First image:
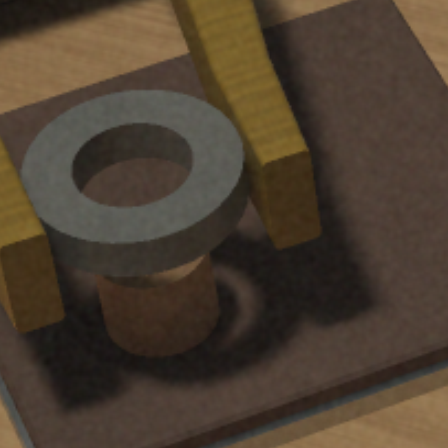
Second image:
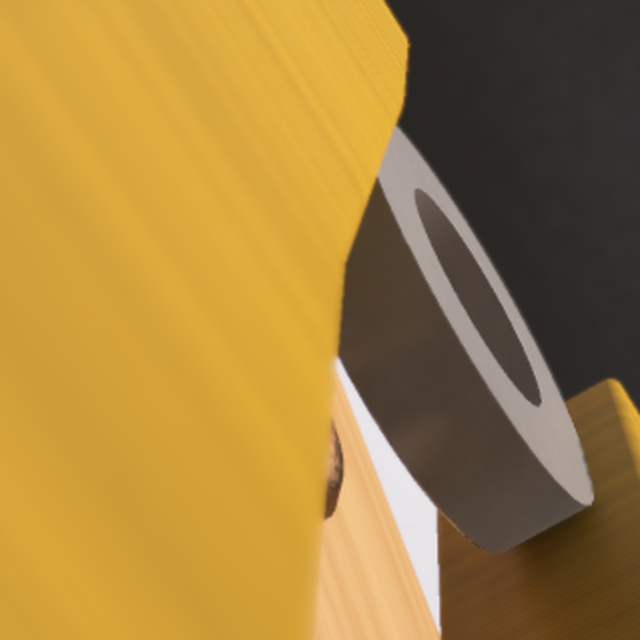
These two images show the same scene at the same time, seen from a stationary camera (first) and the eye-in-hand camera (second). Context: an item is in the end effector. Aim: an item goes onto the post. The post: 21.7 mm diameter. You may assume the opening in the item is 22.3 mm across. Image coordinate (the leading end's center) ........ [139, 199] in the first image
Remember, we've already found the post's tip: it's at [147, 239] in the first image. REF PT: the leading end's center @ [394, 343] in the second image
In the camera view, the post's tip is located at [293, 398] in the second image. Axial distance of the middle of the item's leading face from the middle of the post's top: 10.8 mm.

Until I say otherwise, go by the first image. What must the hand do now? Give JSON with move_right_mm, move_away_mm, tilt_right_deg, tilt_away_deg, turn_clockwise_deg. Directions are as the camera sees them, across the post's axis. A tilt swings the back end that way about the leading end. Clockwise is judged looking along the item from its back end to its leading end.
{"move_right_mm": 0.2, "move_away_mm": 0.2, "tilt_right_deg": 0, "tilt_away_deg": 0, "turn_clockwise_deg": 0}
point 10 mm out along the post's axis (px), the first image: [140, 201]
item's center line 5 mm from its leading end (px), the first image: [135, 180]
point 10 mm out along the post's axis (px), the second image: [385, 346]
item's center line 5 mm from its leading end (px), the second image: [441, 316]
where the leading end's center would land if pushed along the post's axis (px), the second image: [294, 399]
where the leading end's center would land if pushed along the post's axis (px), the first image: [147, 240]
